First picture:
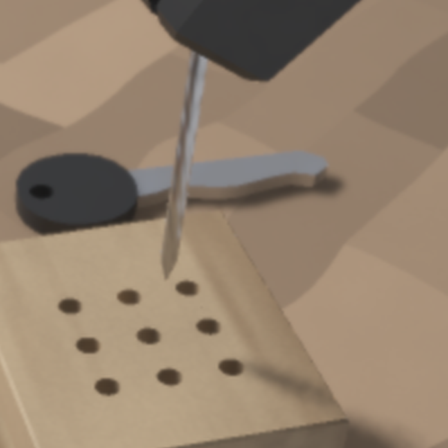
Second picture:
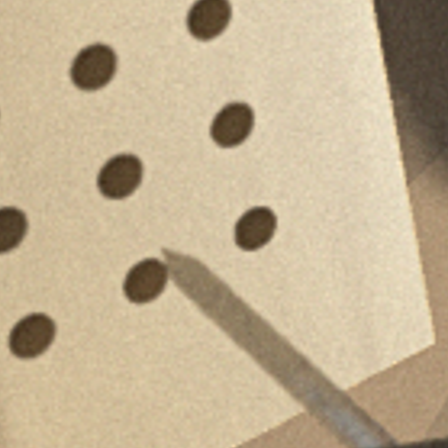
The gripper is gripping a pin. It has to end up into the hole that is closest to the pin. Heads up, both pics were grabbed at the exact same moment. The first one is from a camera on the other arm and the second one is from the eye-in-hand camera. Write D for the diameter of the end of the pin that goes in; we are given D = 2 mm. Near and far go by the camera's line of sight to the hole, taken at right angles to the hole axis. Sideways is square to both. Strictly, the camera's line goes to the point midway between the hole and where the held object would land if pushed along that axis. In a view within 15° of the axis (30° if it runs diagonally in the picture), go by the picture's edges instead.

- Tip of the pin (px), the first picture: (166, 279)
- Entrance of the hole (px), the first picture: (149, 336)
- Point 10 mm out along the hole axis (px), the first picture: (158, 270)
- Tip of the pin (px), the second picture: (163, 250)
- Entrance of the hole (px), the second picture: (120, 176)
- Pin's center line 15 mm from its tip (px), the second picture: (290, 369)
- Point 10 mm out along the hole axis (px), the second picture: (198, 247)
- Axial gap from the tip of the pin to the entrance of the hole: 8.0 mm
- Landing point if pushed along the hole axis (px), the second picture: (101, 193)
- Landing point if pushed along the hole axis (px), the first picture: (158, 331)
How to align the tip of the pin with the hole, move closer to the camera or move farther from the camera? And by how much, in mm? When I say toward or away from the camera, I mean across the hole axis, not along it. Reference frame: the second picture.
0.2 mm farther
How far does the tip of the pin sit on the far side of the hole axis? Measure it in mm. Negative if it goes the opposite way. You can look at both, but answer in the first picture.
+1.0
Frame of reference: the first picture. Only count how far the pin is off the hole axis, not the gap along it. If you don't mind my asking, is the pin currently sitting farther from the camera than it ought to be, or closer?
farther
